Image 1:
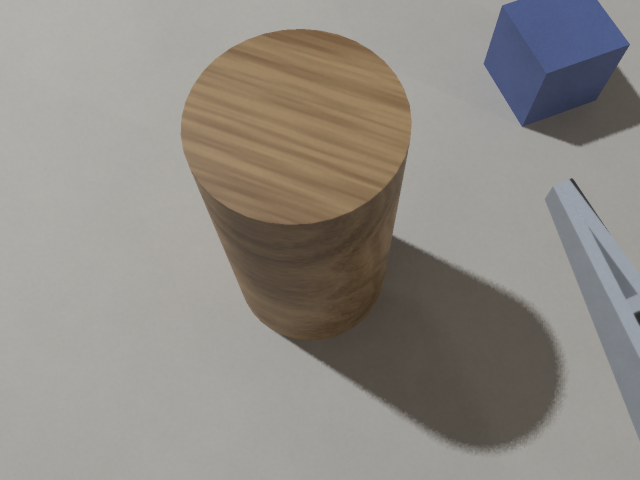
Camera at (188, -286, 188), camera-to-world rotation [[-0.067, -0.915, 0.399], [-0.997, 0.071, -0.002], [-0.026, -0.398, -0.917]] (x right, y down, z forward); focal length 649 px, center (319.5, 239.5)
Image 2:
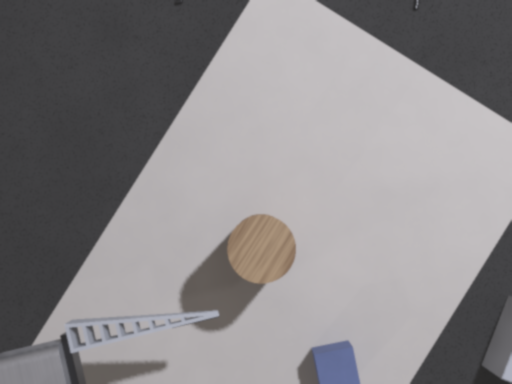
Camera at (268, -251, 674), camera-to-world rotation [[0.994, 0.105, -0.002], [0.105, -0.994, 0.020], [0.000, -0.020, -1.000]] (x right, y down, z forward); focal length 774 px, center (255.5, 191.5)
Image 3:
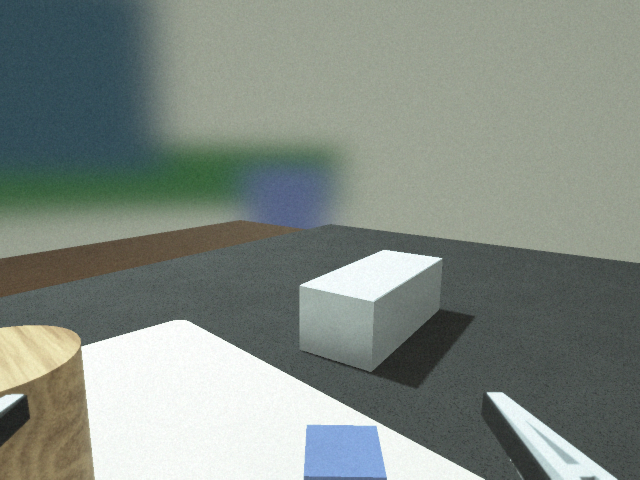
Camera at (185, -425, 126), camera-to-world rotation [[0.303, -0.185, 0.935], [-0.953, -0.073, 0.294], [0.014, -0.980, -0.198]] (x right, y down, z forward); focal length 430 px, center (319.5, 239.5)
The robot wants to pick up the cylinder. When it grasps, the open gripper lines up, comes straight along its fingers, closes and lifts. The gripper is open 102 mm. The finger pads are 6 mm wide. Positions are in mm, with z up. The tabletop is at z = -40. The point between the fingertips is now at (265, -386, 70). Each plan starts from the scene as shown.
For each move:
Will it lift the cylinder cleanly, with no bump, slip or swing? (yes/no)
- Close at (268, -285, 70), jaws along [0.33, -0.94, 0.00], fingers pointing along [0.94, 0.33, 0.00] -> no
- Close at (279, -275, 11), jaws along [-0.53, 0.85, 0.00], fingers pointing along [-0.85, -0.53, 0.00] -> yes
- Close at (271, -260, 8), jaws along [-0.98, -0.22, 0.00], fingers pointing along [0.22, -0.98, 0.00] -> no
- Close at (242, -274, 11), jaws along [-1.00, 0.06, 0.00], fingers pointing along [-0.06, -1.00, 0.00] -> no
